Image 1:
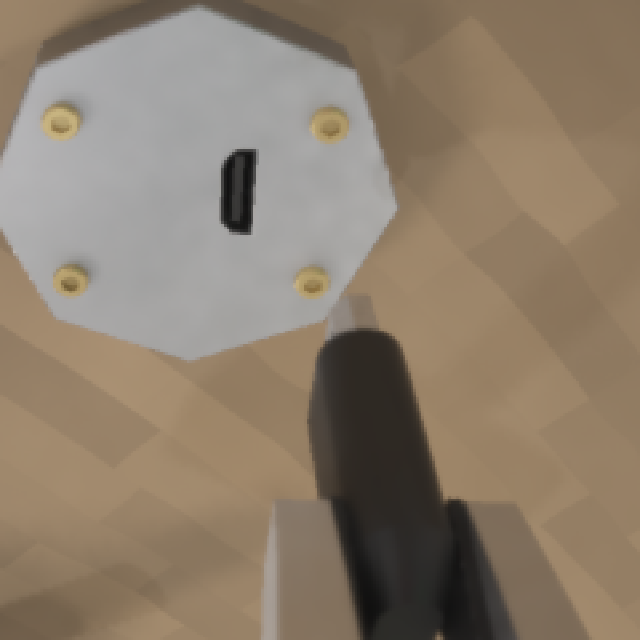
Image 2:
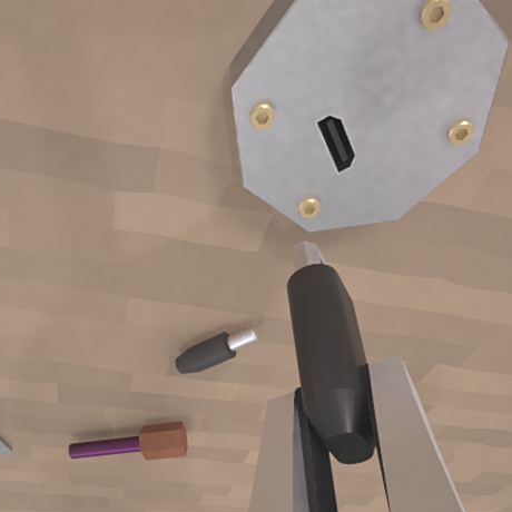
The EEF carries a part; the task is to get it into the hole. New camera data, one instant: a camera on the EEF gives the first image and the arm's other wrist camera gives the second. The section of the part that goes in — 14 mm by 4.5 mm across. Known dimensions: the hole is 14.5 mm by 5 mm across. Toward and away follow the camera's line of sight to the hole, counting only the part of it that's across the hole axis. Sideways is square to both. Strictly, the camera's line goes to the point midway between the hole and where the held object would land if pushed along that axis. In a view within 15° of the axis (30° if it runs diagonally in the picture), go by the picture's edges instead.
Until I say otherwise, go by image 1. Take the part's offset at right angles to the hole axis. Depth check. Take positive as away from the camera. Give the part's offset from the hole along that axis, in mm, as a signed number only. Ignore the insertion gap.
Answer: +2.8
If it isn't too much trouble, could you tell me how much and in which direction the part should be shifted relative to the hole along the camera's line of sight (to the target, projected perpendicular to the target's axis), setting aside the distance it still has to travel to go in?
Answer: 2.8 mm toward the camera
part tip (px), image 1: (343, 340)
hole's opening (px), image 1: (237, 192)
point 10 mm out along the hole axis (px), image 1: (242, 226)
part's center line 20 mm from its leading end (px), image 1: (368, 456)
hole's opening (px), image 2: (338, 143)
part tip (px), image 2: (314, 264)
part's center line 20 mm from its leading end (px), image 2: (328, 337)
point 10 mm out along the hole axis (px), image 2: (344, 168)
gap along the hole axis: 35.4 mm
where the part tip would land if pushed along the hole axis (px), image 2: (295, 164)
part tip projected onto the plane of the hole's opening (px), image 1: (308, 196)
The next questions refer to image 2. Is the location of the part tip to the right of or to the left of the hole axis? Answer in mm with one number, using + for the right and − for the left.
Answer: -10.4
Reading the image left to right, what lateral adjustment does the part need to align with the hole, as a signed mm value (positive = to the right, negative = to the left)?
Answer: +10.4 mm
